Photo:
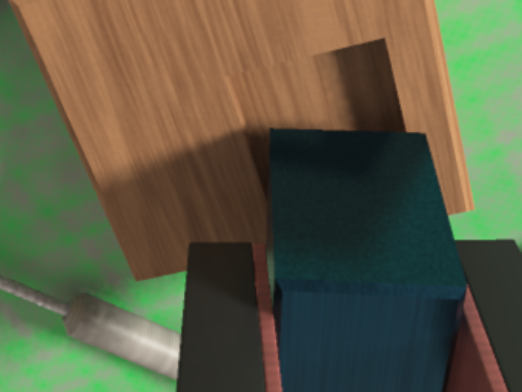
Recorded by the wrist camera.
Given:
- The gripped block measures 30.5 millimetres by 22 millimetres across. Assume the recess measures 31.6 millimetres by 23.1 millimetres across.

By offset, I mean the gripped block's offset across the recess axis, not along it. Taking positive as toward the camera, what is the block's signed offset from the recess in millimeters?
-10.8 mm

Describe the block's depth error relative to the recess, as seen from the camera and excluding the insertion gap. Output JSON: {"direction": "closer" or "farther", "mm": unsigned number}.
{"direction": "farther", "mm": 10.8}

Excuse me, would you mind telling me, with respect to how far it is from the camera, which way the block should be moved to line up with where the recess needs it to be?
Nearer the camera

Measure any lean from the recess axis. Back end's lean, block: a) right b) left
b

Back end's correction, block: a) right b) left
a

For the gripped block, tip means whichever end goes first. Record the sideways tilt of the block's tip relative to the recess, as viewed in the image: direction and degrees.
Right, 5°

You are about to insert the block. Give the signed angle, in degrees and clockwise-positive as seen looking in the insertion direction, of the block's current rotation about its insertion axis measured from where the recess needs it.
+15°

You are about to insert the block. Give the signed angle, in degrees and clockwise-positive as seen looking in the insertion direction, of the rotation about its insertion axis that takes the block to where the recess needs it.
-15°
